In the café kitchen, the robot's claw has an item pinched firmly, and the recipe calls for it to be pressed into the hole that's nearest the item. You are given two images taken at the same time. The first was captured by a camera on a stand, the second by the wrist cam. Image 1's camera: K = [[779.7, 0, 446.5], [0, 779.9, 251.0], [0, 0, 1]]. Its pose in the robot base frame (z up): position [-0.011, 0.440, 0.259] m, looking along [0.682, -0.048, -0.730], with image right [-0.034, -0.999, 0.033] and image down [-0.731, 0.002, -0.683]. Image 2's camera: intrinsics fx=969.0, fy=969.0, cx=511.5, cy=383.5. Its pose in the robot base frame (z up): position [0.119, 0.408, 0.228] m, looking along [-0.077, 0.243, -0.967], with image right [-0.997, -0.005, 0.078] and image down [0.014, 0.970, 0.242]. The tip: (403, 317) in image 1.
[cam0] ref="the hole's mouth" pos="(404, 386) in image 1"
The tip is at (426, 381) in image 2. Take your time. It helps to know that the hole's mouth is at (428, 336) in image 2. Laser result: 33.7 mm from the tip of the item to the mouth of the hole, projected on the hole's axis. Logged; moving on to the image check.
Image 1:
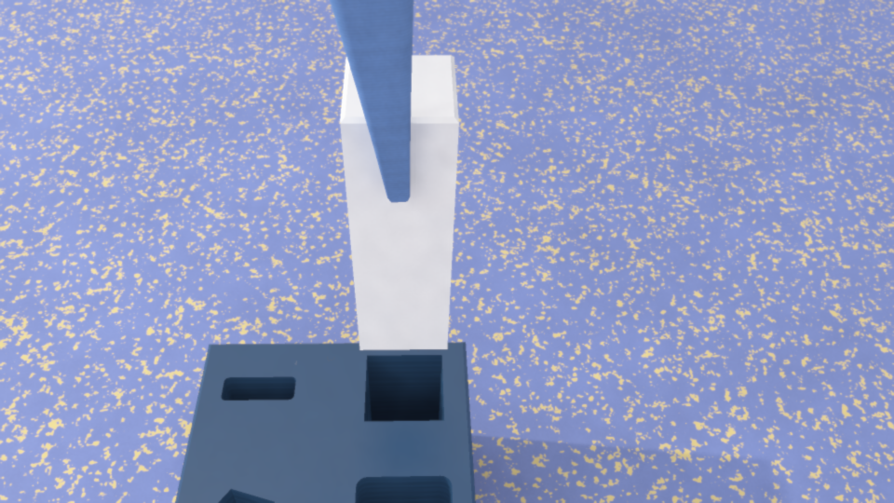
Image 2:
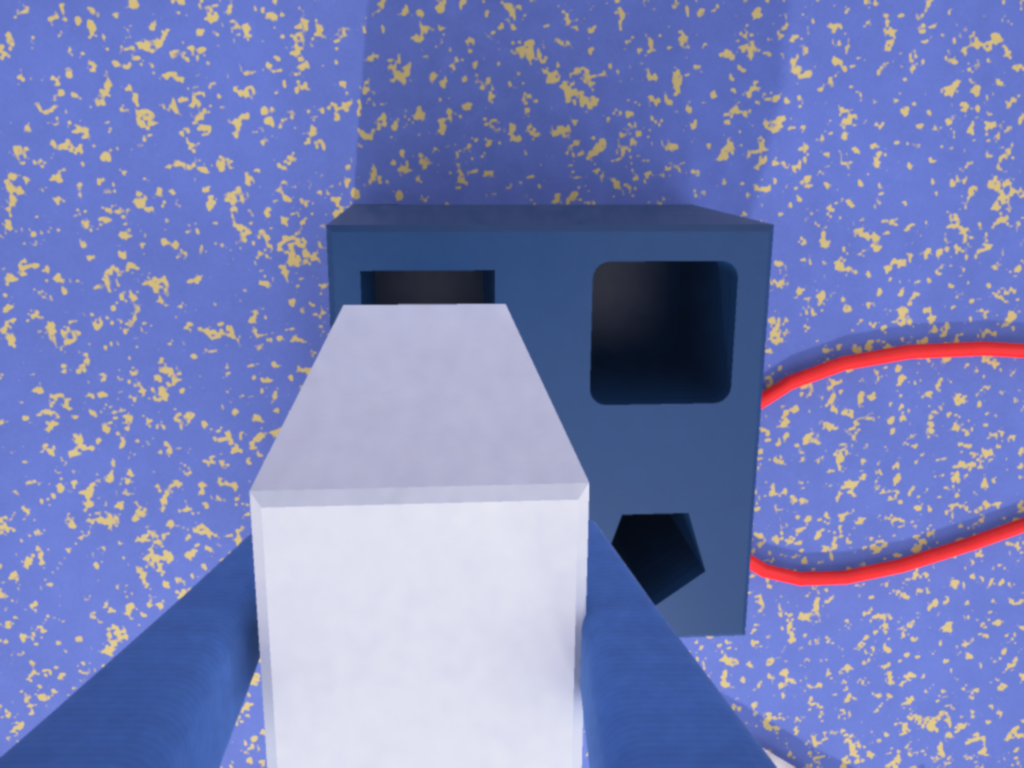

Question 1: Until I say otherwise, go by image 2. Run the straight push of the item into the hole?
Yes. It's lined up and straight, so guide it straight in.
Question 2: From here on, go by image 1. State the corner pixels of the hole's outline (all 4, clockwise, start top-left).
(366, 355), (442, 354), (444, 420), (363, 421)
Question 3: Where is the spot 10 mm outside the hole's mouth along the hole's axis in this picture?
(404, 367)
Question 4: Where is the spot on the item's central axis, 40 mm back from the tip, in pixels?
(402, 211)
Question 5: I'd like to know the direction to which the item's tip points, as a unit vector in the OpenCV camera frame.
[-0.03, 0.68, 0.73]
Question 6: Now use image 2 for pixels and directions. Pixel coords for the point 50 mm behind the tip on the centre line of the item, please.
(425, 509)
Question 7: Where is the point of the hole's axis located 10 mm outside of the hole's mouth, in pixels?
(428, 348)
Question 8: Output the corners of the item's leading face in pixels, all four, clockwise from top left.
(350, 310), (498, 308), (498, 448), (355, 451)
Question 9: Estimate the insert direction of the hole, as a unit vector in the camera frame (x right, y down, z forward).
[-0.08, -0.24, 0.97]
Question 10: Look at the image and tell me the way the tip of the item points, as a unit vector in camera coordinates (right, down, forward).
[-0.08, -0.25, 0.97]
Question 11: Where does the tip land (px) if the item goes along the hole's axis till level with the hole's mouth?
(427, 335)
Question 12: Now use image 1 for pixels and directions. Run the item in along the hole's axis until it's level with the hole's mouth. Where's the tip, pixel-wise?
(404, 386)
